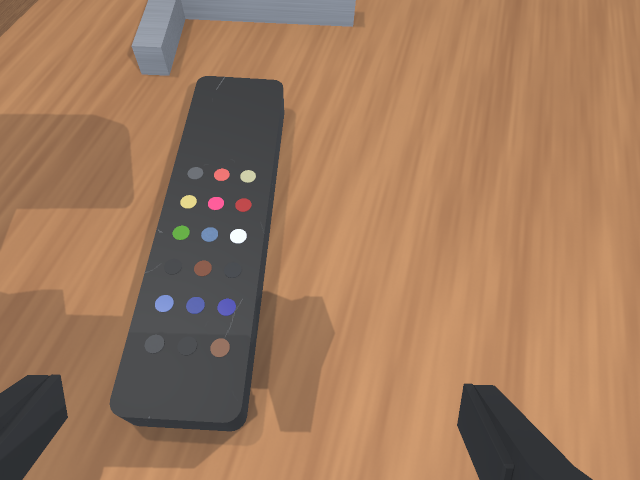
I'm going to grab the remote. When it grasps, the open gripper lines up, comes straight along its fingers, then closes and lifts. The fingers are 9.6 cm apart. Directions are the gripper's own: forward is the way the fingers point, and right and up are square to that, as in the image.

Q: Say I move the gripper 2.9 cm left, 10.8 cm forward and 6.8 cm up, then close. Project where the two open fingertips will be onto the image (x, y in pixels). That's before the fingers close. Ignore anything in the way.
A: (102, 88) and (334, 97)

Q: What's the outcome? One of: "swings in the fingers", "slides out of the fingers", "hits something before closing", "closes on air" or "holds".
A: closes on air

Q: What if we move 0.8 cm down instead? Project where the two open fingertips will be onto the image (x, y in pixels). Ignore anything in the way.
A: (70, 422) and (455, 430)
